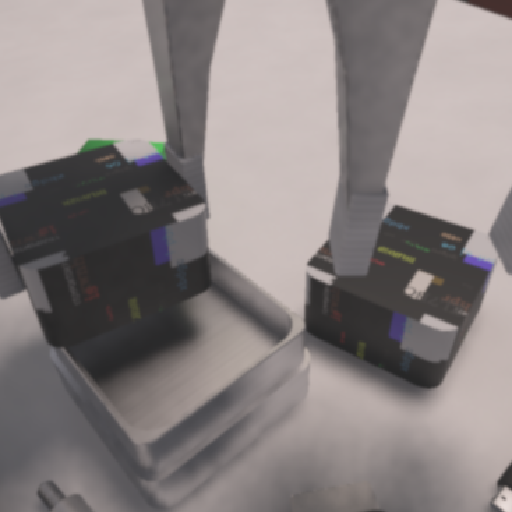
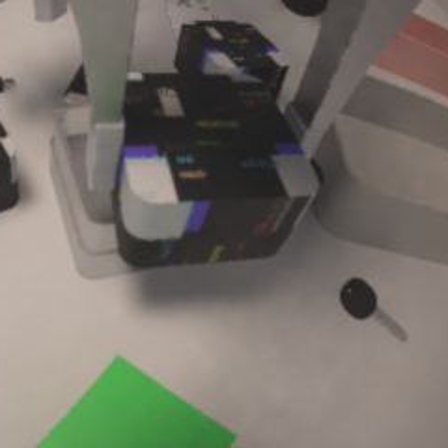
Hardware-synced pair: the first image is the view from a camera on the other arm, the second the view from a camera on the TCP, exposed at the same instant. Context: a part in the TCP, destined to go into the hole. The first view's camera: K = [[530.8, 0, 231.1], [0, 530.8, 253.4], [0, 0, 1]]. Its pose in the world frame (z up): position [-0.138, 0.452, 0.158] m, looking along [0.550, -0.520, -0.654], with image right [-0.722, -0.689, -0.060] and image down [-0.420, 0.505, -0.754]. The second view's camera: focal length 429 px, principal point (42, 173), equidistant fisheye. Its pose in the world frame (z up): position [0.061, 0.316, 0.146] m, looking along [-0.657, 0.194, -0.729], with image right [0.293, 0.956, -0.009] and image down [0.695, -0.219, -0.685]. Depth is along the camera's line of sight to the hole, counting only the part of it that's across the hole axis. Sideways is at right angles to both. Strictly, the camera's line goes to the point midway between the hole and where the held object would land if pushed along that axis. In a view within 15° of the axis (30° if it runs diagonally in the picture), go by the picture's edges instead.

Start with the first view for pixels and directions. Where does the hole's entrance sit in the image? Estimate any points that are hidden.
(171, 321)
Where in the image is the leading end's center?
(110, 268)
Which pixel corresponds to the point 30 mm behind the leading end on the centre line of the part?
(92, 194)
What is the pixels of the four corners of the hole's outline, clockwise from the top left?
(44, 317), (190, 237), (304, 324), (142, 443)
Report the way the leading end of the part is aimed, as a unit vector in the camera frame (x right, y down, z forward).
[0.03, 0.77, 0.64]
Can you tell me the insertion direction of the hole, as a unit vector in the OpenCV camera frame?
[0.06, 0.75, 0.65]
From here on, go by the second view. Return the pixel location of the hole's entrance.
(147, 149)
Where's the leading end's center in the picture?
(189, 194)
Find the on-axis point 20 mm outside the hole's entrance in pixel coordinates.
(156, 108)
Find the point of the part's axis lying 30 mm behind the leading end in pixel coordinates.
(210, 127)
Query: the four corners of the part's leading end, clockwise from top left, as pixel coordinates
(103, 140), (238, 138), (284, 256), (120, 269)
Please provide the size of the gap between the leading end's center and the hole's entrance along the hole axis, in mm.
6 mm
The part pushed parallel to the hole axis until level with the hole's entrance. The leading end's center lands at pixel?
(185, 204)
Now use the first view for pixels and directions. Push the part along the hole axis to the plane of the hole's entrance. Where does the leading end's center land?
(113, 280)
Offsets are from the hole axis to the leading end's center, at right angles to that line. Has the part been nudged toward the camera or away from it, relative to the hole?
Away from it
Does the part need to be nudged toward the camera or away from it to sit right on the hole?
Toward it
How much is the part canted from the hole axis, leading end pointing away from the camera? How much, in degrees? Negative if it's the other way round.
-1
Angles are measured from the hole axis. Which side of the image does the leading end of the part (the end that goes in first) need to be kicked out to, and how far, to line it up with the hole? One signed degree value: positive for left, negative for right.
-2°
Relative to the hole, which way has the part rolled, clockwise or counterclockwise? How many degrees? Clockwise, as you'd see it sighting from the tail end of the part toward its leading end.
clockwise, 10°
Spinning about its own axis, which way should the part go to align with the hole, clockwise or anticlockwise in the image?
It should go anticlockwise.
